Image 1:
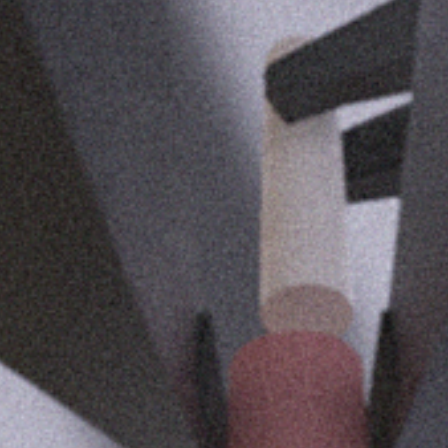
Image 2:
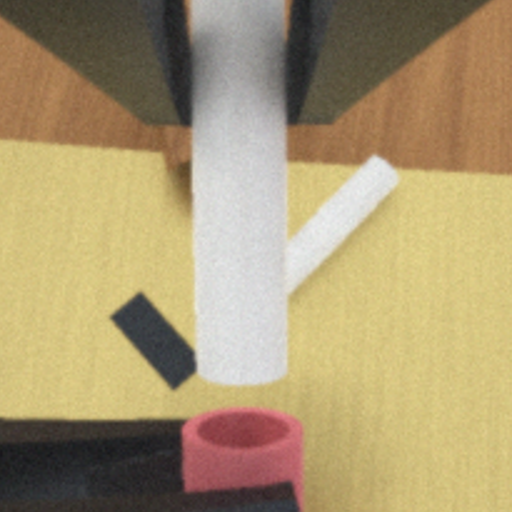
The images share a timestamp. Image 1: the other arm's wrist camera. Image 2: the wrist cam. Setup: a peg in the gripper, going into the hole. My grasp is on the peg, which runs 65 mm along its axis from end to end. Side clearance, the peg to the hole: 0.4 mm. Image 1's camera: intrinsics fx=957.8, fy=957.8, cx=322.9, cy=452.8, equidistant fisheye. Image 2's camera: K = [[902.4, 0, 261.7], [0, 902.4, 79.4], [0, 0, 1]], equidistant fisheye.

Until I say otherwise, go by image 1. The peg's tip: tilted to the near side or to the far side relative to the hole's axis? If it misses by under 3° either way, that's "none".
none

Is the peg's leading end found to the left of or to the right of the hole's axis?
right

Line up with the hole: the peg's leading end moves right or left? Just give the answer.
left
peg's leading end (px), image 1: (307, 315)
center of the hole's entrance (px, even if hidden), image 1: (296, 373)
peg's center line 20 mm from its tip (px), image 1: (304, 221)
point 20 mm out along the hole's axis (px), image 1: (295, 269)
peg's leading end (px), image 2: (242, 369)
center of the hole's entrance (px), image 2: (243, 429)
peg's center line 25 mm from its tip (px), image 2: (240, 206)
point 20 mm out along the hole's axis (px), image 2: (241, 307)
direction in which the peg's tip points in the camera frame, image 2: [0.01, 1.00, 0.02]
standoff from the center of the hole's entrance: 10.6 mm
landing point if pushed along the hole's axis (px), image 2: (243, 433)
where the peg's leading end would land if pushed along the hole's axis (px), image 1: (308, 372)

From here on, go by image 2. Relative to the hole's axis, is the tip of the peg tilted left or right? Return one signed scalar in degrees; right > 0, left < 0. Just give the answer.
0.1
